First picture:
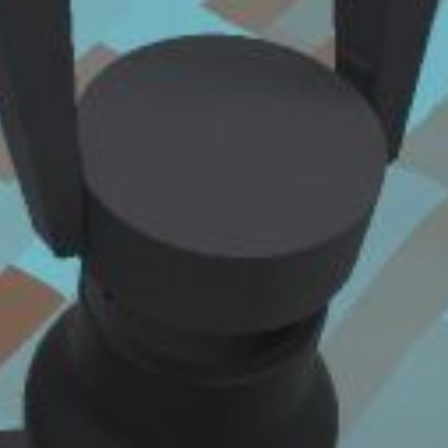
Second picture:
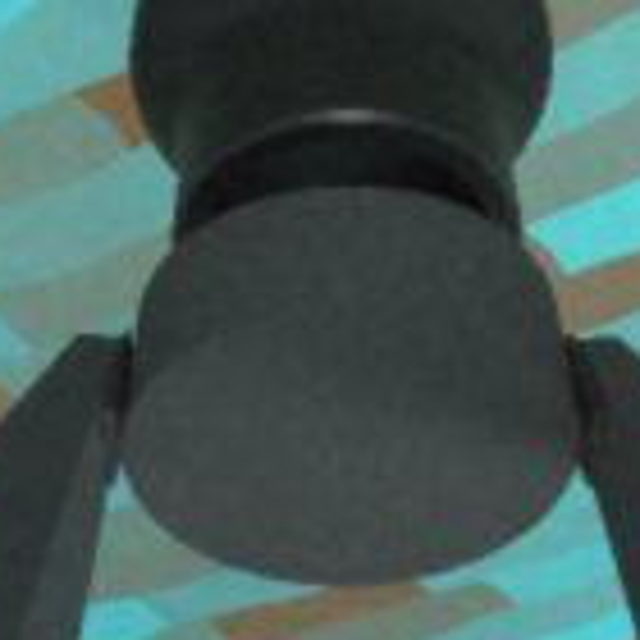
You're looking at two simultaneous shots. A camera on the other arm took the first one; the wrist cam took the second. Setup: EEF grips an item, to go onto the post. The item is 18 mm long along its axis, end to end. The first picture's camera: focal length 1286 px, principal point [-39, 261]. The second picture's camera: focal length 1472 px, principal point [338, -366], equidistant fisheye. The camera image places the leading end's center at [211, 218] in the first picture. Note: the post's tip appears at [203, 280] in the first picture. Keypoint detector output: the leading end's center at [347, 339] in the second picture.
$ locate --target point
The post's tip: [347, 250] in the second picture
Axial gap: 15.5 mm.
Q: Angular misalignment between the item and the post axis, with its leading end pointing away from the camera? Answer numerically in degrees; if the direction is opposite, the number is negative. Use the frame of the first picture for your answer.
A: 0
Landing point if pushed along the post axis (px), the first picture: [199, 278]
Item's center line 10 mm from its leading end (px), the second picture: [349, 405]
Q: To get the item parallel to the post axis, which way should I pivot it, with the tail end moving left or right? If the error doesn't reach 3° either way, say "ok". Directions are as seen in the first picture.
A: ok
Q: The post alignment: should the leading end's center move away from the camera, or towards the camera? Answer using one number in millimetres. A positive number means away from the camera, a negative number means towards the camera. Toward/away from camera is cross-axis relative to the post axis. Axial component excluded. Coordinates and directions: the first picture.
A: -0.2
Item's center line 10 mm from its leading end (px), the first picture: [219, 175]
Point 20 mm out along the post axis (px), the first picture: [219, 200]
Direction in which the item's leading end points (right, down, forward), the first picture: [0.02, 0.63, 0.77]
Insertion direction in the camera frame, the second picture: [-0.02, -0.32, 0.95]
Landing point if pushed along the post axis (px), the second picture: [344, 247]
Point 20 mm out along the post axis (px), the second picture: [352, 371]
